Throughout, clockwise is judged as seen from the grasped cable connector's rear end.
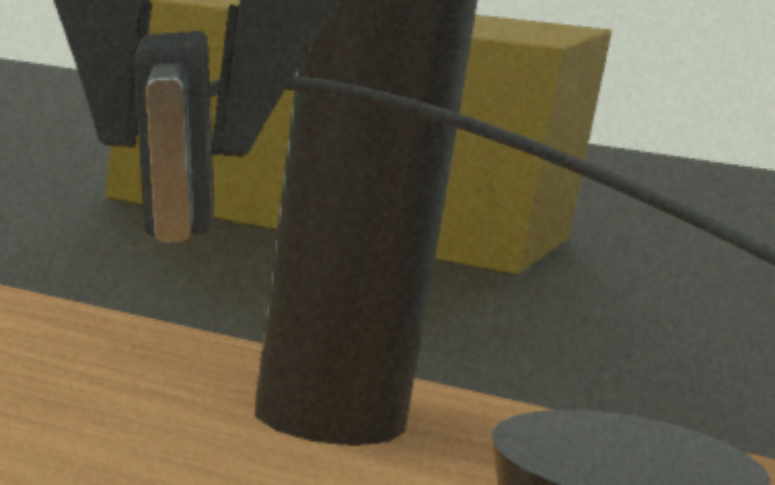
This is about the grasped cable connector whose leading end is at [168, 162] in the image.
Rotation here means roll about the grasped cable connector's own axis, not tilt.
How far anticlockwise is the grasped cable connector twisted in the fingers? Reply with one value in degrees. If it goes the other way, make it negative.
-9

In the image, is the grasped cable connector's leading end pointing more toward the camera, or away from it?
Toward

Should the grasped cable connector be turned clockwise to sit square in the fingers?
No
